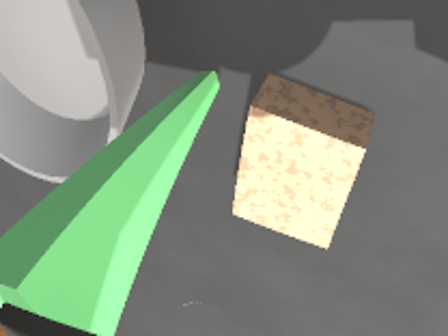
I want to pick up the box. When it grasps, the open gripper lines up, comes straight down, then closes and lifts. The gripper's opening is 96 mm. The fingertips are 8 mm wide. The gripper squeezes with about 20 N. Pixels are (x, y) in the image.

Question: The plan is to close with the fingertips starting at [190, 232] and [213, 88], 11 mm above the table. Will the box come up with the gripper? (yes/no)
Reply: no
